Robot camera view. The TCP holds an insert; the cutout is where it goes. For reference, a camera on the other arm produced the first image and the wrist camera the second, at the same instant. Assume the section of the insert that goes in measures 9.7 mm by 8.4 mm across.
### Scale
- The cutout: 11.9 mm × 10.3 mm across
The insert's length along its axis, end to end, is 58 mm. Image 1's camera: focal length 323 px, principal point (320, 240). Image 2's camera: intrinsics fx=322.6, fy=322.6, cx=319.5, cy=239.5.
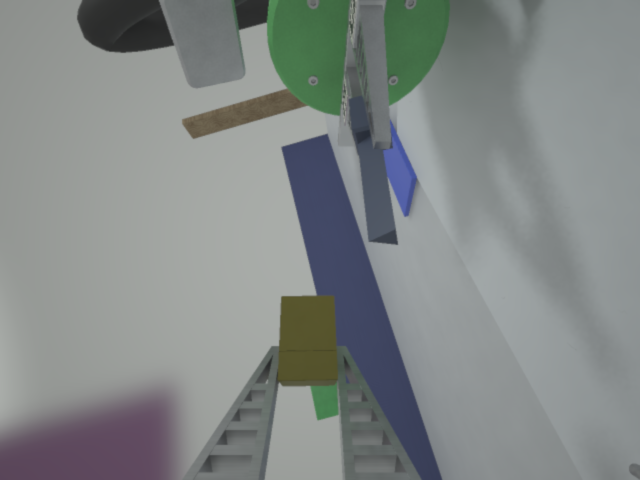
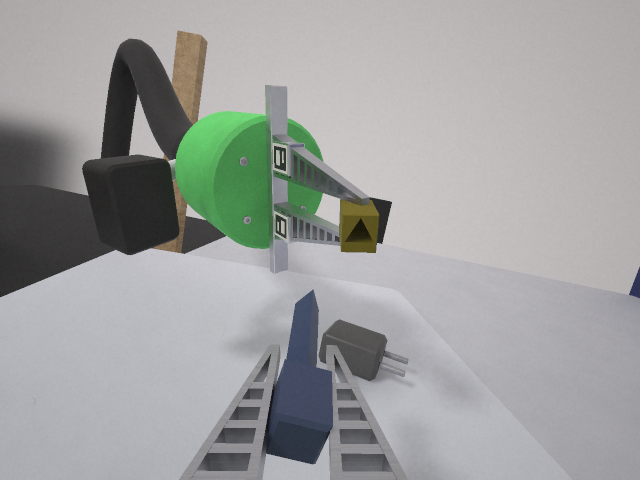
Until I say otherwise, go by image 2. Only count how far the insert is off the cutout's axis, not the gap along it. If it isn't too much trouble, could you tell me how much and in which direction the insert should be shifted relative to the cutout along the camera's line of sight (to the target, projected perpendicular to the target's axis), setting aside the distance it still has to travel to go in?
21.9 mm toward the camera
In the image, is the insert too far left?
Yes
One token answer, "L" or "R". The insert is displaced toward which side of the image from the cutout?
L
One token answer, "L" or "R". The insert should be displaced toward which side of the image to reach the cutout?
R
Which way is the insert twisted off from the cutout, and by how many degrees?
Clockwise, 17°
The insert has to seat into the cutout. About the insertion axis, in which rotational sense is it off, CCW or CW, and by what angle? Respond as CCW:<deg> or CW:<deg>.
CW:17
